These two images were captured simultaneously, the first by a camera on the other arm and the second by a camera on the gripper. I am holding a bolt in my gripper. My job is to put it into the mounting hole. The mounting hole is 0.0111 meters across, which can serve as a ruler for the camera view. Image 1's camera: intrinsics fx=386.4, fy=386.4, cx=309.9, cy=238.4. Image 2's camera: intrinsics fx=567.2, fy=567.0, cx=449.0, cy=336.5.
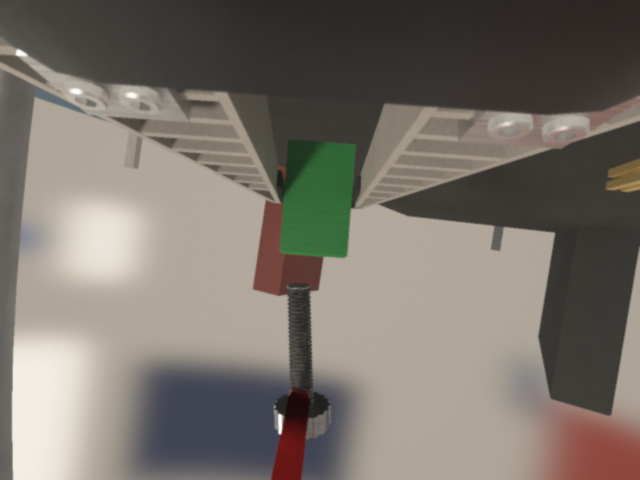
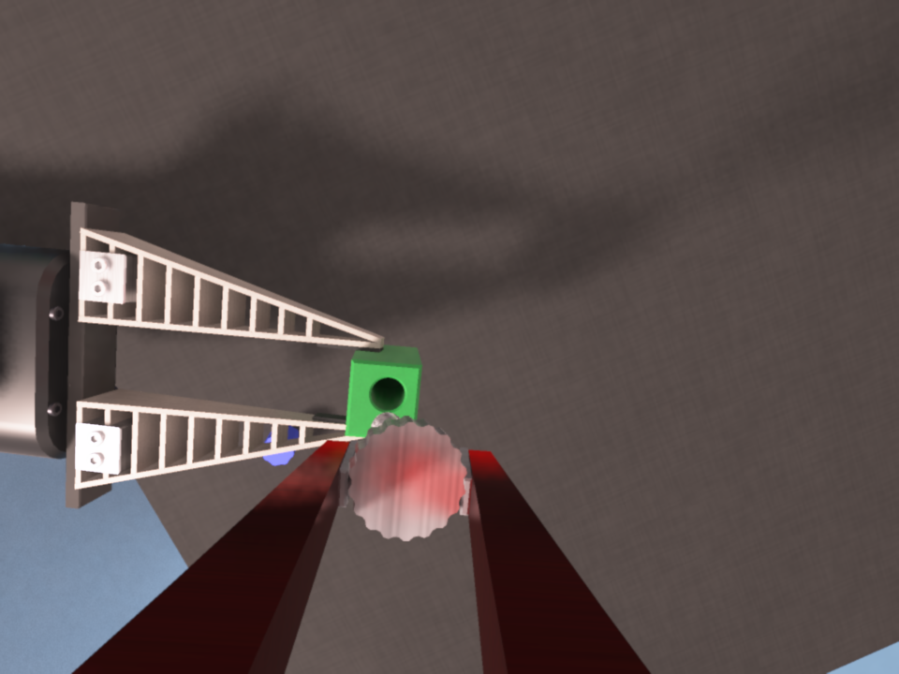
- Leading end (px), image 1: [298, 285]
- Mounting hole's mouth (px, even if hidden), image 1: [318, 254]
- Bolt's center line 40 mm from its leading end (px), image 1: [301, 378]
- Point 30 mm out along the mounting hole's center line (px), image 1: [313, 327]
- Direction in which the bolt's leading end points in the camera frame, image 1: [-0.03, -1.00, -0.09]
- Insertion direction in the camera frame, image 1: [0.08, -1.00, -0.02]
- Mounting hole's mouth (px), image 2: [388, 394]
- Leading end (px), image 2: [387, 427]
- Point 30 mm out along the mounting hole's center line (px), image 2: [386, 418]
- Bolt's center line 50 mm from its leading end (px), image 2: [403, 469]
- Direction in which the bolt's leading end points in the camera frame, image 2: [-0.18, -0.02, 0.98]
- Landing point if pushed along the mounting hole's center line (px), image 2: [387, 416]
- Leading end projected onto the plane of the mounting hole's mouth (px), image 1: [301, 253]
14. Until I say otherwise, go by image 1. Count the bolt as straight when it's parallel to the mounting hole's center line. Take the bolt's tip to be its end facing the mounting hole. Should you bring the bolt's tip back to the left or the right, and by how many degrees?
The right, 6°
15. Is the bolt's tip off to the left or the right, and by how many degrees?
The left, 6°
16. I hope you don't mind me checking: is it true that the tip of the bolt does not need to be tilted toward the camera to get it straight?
Yes
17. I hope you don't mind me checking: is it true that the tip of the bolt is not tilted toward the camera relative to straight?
No
